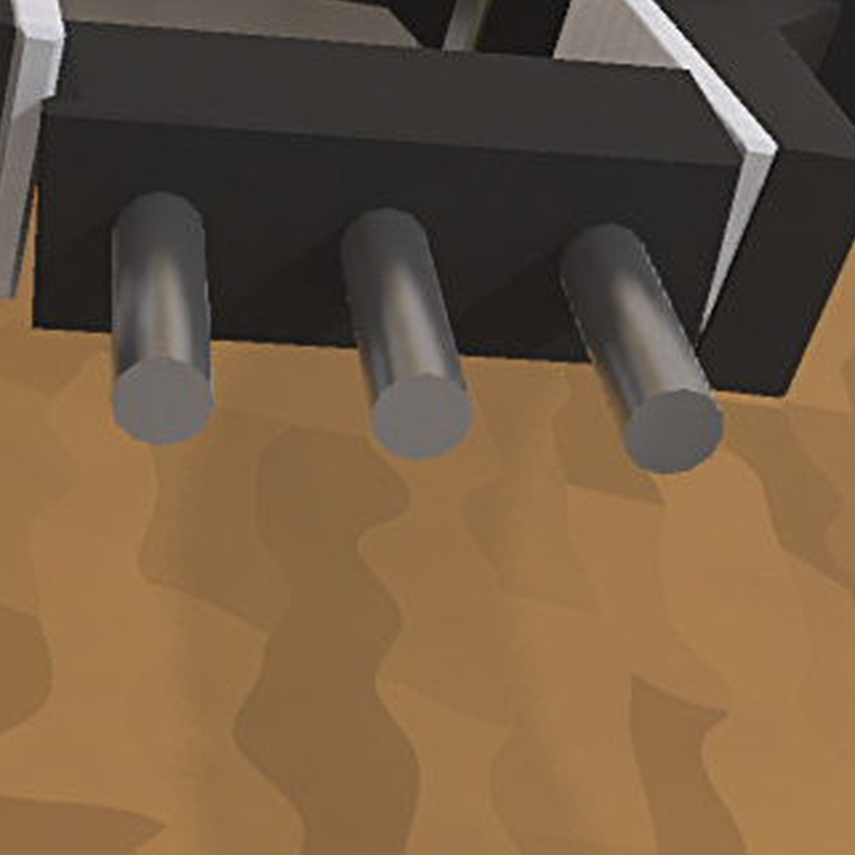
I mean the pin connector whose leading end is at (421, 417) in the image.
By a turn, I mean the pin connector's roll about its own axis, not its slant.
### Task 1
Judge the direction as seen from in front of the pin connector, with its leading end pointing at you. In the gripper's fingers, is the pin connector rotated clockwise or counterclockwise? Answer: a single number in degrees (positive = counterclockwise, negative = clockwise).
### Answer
7.4
